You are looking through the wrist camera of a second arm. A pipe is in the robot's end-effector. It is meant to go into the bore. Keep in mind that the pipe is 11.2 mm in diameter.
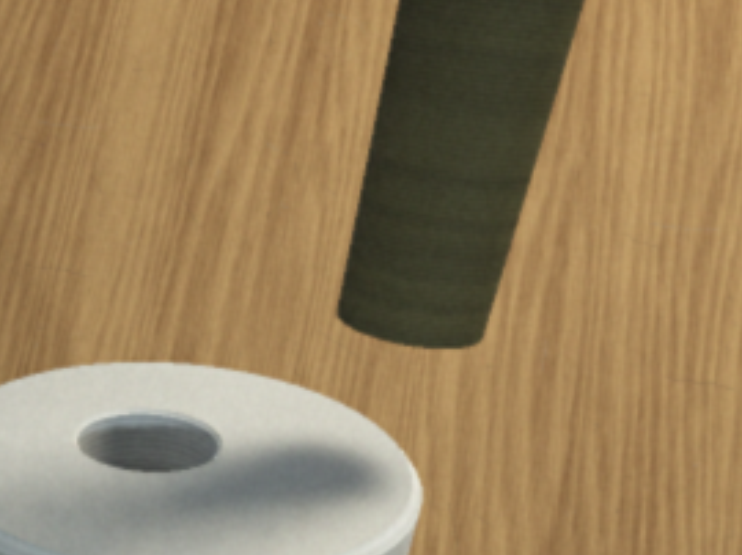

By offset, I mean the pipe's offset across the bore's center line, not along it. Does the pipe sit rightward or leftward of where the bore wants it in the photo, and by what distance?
Rightward, 19.5 mm
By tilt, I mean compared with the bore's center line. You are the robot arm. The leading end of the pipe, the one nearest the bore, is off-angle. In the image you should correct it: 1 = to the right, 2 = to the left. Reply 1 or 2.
1
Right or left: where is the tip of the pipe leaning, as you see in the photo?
left
